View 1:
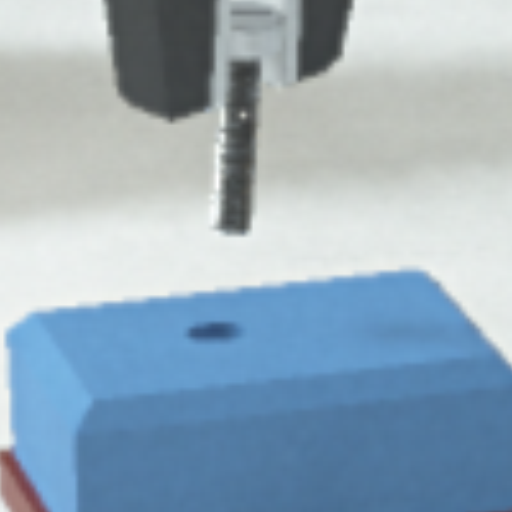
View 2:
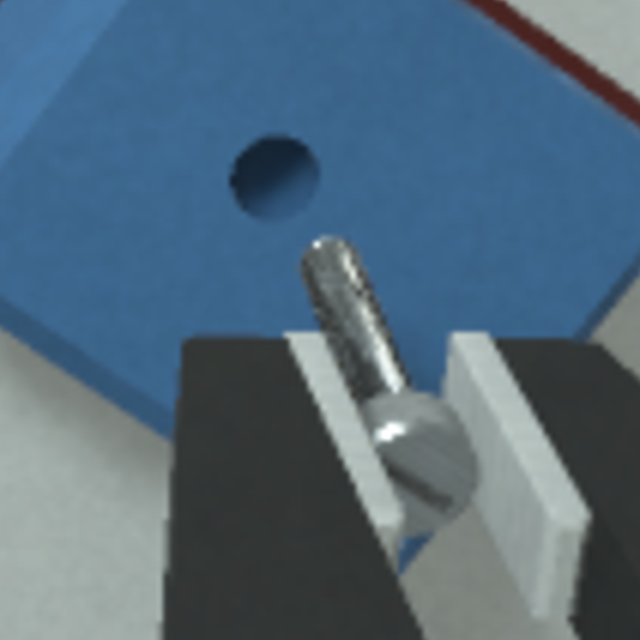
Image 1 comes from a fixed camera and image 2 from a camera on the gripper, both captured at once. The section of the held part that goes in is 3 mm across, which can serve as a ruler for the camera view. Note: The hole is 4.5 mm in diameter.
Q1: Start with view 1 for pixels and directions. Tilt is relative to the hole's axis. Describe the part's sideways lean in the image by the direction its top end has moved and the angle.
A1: Right, 5.8°
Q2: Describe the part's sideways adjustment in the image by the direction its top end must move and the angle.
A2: Left, 5.8°
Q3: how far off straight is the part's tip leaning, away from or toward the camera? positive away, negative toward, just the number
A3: +8.3°
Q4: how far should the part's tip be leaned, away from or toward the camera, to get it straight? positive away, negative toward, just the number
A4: -8.3°
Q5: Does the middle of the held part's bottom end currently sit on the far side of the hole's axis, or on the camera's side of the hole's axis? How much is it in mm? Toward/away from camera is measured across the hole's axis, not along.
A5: camera's side, 0.3 mm
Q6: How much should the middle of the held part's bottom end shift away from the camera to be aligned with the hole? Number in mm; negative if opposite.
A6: 0.3
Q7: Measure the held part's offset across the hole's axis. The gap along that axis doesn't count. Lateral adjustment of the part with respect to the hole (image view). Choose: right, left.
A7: Left
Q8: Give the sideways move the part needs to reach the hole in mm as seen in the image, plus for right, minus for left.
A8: -1.5 mm
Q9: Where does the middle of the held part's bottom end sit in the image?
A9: x=231, y=228
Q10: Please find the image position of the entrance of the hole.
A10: x=216, y=332
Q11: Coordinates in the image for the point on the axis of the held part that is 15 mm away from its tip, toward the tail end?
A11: x=243, y=39
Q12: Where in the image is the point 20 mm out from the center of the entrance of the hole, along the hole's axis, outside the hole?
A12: x=202, y=69
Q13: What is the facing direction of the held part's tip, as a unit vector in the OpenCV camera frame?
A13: [-0.08, 0.91, 0.40]
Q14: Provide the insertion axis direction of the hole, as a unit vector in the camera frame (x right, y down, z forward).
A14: [0.03, 0.96, 0.27]
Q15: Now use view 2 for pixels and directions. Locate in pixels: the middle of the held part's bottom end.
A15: x=329, y=262
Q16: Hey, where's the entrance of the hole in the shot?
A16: x=275, y=178
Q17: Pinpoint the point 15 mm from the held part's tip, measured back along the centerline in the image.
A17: x=401, y=453
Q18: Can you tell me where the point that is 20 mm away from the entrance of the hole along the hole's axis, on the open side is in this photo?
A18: x=382, y=339
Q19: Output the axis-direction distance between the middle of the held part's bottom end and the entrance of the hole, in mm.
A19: 8.0 mm
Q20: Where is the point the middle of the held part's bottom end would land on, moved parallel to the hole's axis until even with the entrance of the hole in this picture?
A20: x=289, y=203
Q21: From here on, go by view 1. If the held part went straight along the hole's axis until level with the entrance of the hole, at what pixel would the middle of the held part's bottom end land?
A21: x=237, y=332
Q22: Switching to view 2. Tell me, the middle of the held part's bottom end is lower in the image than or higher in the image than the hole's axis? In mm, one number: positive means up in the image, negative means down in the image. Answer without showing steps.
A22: -1.3
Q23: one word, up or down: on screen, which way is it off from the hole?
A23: down
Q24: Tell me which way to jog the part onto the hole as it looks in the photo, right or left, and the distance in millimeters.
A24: Left, 0.8 millimeters
